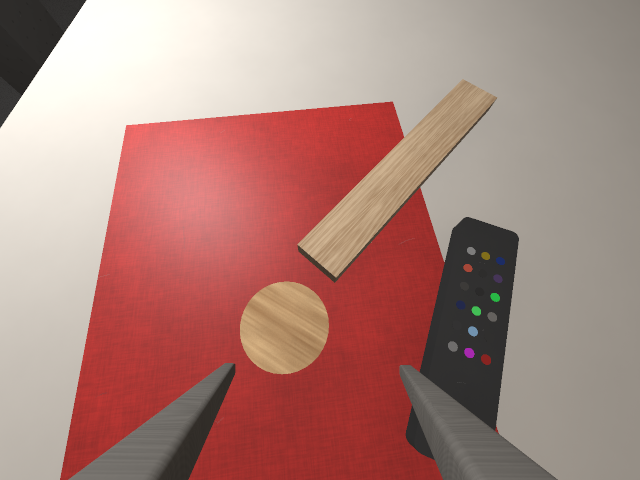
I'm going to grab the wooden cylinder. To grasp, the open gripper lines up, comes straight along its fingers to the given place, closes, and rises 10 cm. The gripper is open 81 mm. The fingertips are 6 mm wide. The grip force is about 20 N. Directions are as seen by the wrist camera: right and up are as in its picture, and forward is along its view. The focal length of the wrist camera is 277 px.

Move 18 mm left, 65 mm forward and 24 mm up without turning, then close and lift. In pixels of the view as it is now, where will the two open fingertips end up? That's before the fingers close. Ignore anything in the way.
[238, 293] and [349, 294]

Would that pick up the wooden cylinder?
No
